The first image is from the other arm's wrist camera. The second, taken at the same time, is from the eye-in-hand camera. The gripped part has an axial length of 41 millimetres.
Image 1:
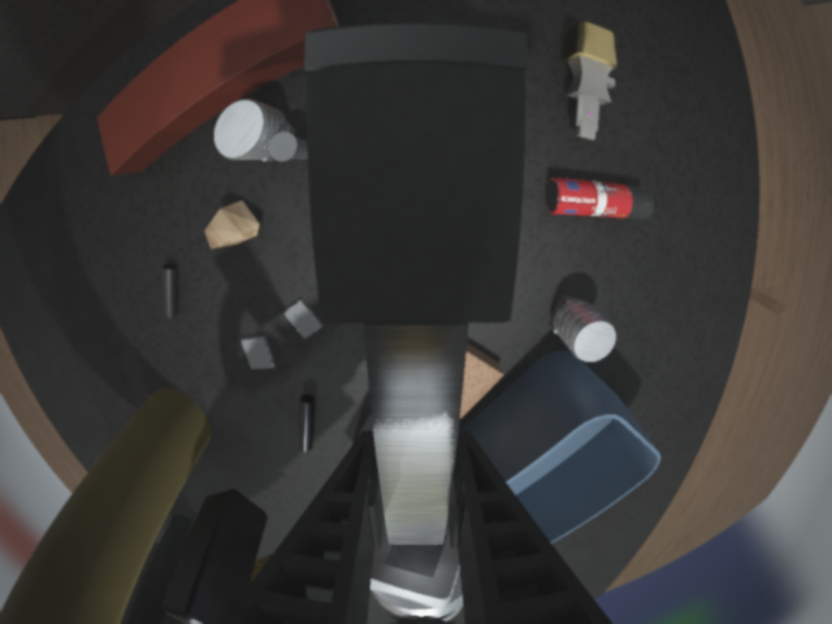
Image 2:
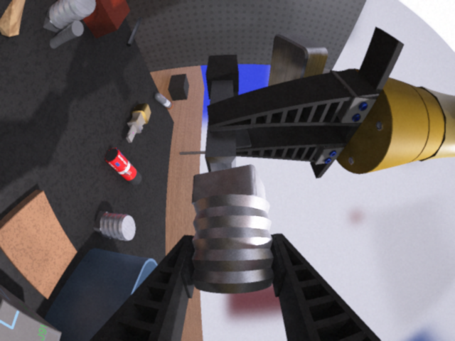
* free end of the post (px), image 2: [221, 168]
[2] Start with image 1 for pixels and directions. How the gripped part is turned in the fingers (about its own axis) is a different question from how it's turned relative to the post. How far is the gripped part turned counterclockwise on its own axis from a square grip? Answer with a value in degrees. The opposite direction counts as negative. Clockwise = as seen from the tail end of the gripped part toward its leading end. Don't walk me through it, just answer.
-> 18.4
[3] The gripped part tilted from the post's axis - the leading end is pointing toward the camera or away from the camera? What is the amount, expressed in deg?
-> away, 0.3°
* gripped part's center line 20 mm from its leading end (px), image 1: [418, 574]
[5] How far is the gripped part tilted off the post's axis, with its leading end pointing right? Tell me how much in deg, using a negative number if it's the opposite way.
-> -2.2
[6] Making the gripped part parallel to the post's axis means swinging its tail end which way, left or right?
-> left
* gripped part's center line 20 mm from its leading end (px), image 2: [232, 230]
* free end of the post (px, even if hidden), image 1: [415, 526]
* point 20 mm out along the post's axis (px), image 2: [220, 213]
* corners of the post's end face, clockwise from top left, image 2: [209, 163], [231, 163], [231, 173], [212, 174]
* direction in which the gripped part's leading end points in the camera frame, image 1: [-0.04, -0.91, -0.41]
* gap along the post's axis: 6 mm
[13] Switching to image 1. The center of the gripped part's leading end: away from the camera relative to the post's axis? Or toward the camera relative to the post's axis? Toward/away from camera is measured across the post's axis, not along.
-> toward
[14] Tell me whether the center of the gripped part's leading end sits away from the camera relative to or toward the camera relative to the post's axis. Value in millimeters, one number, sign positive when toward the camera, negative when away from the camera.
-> 4
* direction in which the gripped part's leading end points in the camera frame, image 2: [-0.01, -0.88, 0.47]
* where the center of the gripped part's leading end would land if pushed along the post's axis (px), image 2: [231, 168]
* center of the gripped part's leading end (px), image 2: [231, 182]
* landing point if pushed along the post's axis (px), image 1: [416, 540]
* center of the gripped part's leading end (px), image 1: [416, 550]
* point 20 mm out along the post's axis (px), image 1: [415, 554]
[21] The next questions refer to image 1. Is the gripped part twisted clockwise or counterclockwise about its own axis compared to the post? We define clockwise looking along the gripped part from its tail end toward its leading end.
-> counterclockwise
